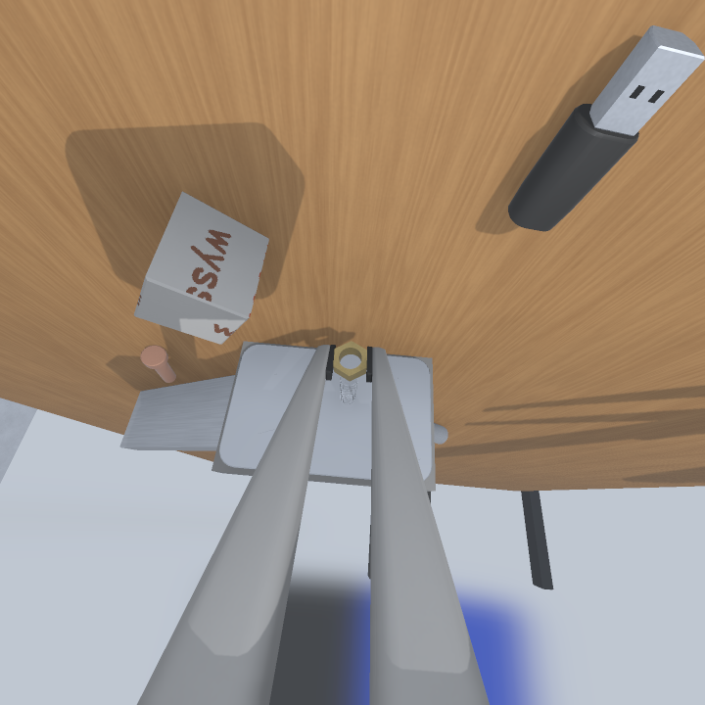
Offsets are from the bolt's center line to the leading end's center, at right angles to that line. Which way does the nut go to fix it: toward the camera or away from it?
Toward the camera, 3 mm.
